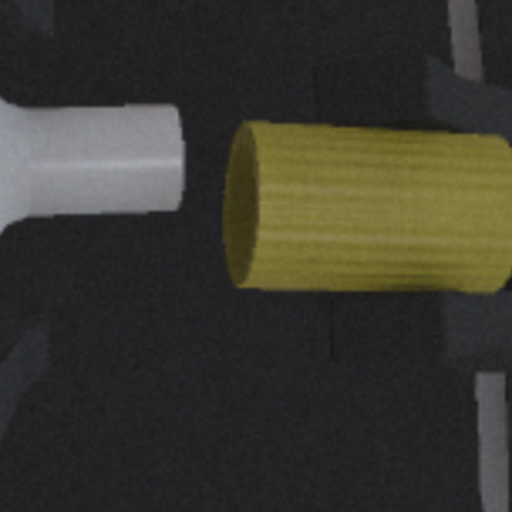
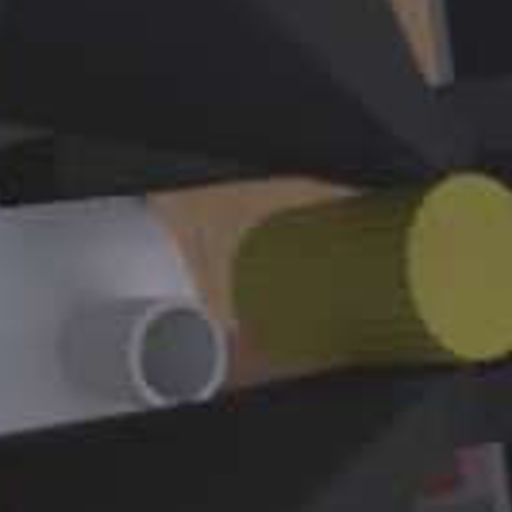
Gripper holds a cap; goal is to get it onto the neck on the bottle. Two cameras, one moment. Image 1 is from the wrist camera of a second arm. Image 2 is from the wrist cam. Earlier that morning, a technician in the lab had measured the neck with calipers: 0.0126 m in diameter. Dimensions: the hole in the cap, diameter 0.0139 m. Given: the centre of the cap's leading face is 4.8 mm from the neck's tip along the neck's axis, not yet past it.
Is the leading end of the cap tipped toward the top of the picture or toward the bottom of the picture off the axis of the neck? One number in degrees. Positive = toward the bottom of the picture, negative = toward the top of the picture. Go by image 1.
-4
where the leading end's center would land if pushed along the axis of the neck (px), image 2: [272, 288]
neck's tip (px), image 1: [174, 157]
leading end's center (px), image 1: [240, 204]
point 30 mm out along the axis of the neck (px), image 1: [412, 150]
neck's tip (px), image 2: [179, 354]
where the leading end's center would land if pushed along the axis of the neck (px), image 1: [197, 206]
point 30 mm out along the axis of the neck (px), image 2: [348, 367]
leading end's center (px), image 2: [297, 288]
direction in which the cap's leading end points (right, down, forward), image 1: [-1.00, -0.04, -0.09]
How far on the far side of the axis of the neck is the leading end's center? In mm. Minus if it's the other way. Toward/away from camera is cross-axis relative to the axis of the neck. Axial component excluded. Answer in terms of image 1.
-13.4
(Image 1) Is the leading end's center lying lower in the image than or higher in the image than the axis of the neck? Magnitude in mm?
lower, 5.6 mm
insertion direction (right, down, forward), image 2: [-0.71, 0.01, 0.70]
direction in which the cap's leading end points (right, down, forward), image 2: [-0.71, 0.08, 0.70]
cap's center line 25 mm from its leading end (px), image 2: [446, 270]
